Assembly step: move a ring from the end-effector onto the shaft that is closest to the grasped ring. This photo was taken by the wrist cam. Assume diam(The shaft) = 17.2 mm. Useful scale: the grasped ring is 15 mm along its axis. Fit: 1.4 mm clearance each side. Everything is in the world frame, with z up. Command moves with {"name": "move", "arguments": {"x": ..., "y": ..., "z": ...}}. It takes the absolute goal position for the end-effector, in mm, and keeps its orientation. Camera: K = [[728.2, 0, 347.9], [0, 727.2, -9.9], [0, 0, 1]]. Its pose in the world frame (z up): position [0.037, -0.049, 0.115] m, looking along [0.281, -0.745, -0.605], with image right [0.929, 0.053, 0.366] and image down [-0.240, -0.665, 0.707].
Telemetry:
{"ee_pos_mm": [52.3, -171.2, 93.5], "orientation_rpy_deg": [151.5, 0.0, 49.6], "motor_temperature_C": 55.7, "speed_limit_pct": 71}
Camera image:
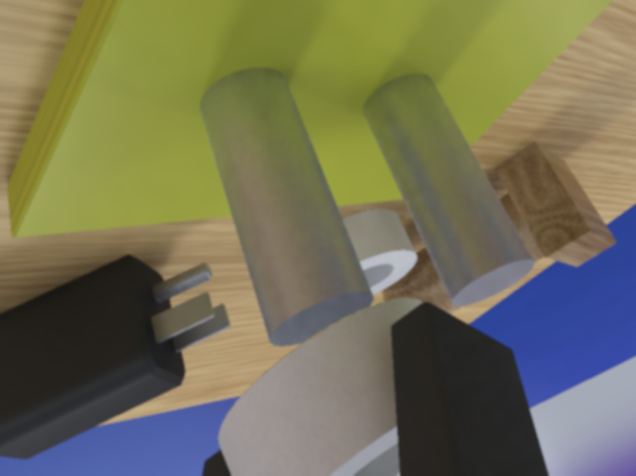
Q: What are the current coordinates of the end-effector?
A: [52.3, -171.2, 93.5]
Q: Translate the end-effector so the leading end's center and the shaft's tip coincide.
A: {"name": "move", "arguments": {"x": 53.6, "y": -165.8, "z": 87.2}}
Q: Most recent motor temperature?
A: 55.7 C
